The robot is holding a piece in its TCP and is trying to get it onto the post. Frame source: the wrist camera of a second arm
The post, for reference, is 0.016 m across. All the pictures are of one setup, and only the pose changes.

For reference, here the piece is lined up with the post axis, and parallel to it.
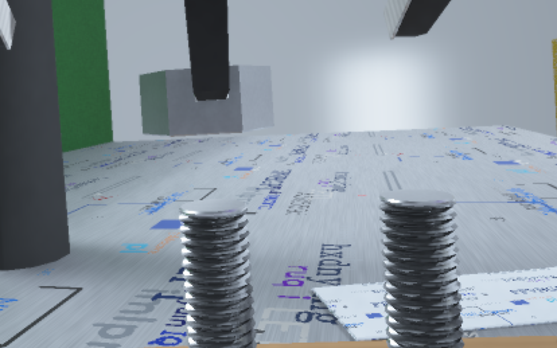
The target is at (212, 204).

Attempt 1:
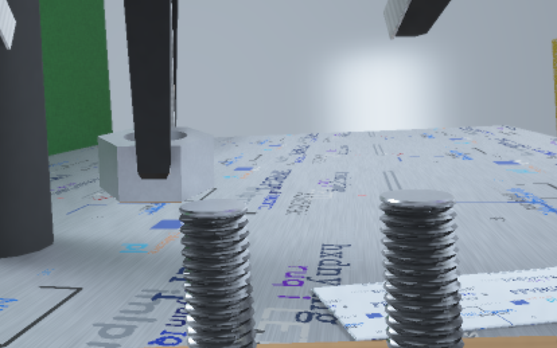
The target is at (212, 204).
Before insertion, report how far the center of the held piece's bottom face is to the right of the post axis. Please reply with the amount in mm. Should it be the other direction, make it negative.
-13.1
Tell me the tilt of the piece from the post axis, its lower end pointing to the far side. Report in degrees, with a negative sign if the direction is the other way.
+7
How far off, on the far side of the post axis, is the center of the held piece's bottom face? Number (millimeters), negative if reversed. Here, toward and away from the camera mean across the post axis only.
+17.4
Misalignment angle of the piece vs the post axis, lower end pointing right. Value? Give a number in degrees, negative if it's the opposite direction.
-2

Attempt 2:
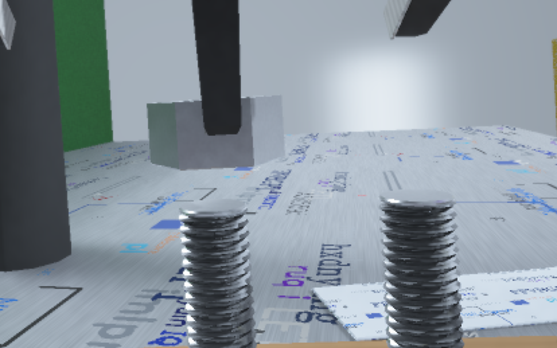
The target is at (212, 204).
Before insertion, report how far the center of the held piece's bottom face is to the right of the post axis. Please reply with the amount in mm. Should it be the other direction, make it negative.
+1.7
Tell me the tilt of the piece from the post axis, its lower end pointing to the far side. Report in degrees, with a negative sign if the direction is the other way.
0
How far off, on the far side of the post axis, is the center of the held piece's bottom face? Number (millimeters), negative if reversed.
-2.7
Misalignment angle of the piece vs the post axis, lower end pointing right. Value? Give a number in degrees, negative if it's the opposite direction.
0

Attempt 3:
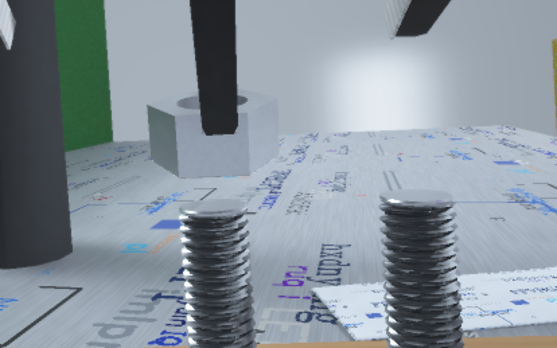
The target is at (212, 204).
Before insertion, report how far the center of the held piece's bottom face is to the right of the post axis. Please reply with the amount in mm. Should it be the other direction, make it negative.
+1.1
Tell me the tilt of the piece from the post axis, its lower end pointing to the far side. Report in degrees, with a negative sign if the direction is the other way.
+12
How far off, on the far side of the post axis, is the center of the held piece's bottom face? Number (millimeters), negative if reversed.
+3.6
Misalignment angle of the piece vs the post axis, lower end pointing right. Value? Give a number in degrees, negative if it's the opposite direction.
-1

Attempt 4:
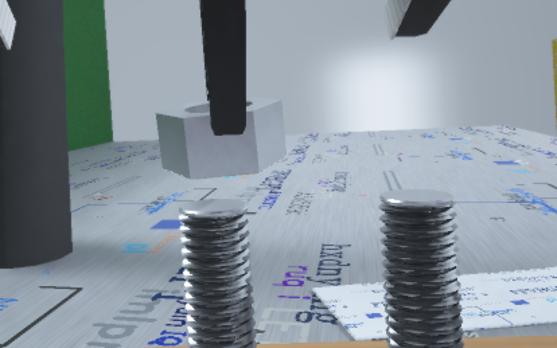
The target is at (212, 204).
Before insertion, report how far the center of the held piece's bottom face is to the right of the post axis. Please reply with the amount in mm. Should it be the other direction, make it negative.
+3.3
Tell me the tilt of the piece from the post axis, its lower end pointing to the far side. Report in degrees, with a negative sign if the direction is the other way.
+7
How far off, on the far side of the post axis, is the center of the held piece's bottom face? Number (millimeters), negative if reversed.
+6.8
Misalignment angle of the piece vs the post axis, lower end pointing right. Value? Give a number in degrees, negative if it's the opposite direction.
+3

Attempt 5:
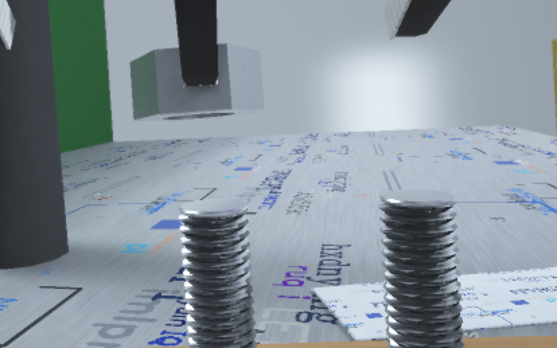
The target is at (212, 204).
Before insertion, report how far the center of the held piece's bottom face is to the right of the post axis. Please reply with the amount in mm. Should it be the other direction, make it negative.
-1.9
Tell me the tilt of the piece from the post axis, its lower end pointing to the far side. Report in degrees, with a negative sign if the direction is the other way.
-5
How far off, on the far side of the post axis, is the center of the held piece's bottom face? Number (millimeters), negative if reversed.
0.0
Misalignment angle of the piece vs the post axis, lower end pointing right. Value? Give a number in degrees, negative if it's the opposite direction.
+1

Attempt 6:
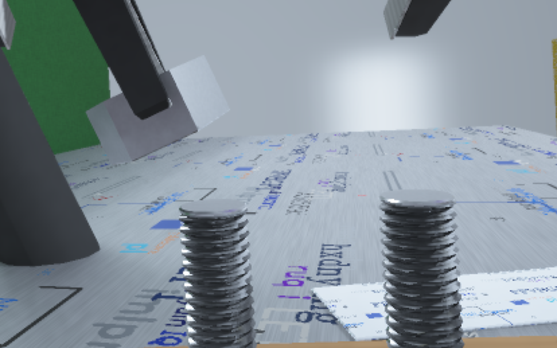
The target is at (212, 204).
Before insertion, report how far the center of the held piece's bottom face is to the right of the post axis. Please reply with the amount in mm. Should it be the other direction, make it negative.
-8.5
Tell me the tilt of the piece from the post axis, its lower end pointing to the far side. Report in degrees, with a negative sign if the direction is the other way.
+2
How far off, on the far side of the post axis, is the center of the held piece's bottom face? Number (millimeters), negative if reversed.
-0.5
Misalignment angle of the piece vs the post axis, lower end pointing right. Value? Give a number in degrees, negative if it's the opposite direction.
+22

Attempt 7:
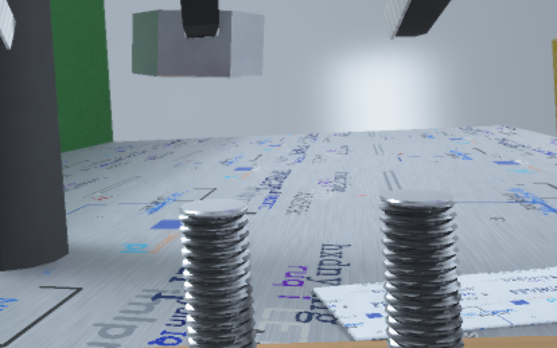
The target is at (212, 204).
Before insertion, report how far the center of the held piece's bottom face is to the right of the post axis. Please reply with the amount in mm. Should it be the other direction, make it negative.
-1.7
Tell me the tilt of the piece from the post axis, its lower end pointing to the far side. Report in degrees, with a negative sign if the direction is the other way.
+5
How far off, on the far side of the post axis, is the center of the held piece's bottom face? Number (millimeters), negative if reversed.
+1.1
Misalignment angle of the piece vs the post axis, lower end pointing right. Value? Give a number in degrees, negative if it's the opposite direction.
-5
